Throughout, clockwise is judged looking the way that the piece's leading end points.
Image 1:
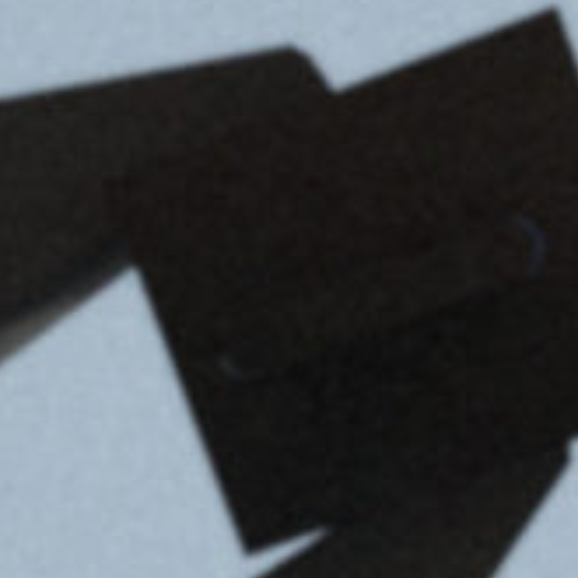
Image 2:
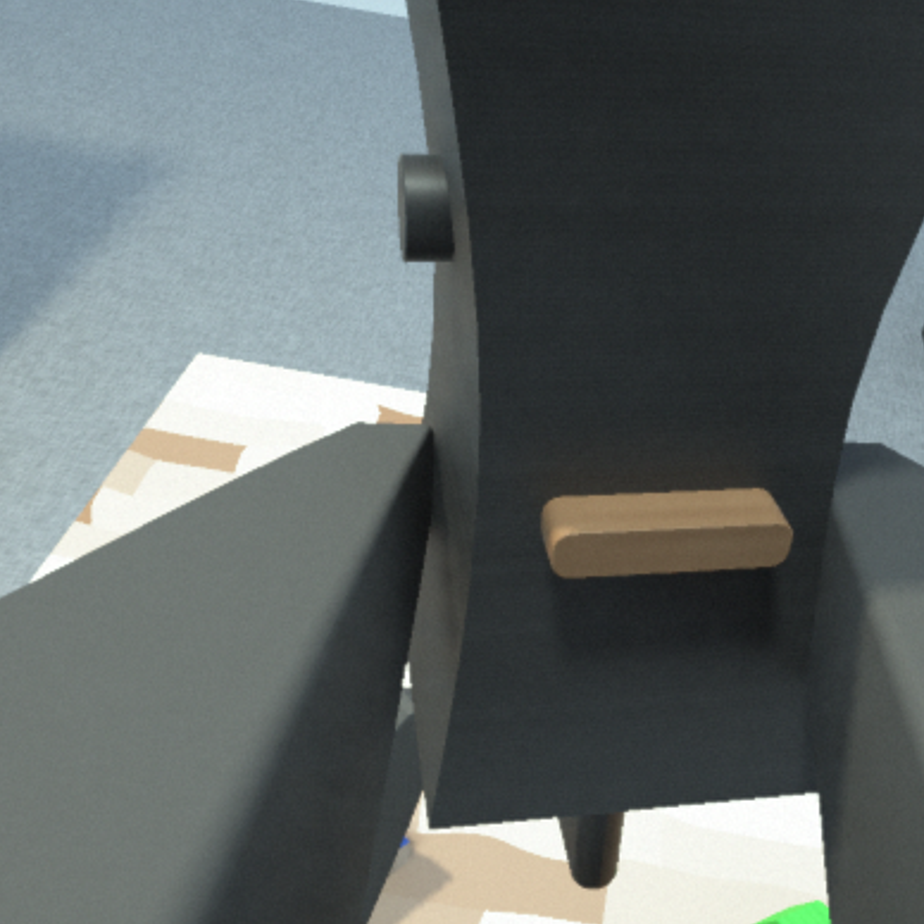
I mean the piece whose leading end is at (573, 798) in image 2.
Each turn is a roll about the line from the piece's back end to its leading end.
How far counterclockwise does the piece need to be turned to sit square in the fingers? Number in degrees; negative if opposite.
-14
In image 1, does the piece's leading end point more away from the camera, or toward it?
toward
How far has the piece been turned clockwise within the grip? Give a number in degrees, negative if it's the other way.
-14
